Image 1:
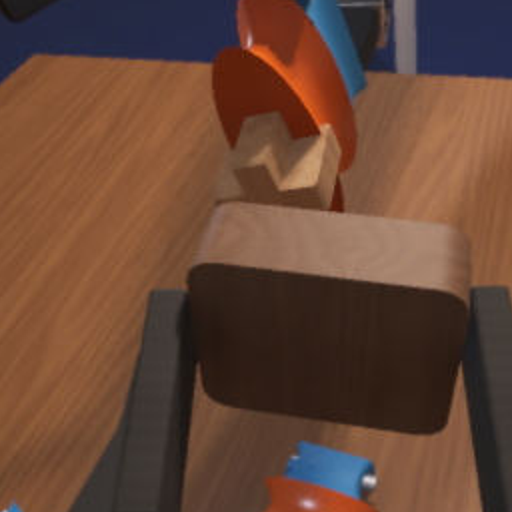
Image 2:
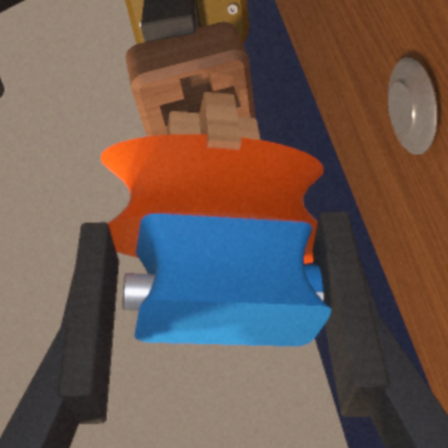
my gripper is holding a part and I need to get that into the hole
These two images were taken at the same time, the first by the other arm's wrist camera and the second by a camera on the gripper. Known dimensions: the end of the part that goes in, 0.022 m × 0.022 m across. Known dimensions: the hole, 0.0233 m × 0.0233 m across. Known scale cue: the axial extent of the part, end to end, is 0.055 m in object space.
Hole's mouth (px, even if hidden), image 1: (307, 284)
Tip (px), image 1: (269, 206)
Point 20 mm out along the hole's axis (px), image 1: (326, 211)
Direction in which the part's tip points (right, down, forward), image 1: [-0.18, 0.76, -0.62]
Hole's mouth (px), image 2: (201, 106)
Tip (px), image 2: (210, 124)
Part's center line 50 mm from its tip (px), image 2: (228, 300)
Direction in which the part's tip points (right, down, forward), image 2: [-0.04, -0.75, 0.66]
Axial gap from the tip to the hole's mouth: 20 mm
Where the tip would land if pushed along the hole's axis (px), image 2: (195, 76)
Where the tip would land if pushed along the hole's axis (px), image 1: (244, 276)
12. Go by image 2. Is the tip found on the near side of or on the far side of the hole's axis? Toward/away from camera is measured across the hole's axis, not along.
Near side
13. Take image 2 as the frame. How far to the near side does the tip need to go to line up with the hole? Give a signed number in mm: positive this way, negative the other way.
-11
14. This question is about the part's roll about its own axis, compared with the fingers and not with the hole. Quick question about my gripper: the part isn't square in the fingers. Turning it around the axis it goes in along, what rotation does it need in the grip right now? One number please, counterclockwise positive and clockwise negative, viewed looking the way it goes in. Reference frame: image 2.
12.4°
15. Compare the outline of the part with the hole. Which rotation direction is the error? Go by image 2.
Clockwise
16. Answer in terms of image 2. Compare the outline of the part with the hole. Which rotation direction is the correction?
Counterclockwise
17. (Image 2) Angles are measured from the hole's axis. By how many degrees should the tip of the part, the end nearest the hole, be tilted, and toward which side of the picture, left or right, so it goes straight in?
8.2° to the left
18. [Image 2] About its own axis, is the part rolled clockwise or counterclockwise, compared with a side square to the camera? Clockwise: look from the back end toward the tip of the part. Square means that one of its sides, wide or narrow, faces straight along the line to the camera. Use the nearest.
Clockwise
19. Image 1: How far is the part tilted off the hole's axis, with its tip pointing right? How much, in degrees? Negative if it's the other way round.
2.5
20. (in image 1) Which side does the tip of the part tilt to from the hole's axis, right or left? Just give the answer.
Right
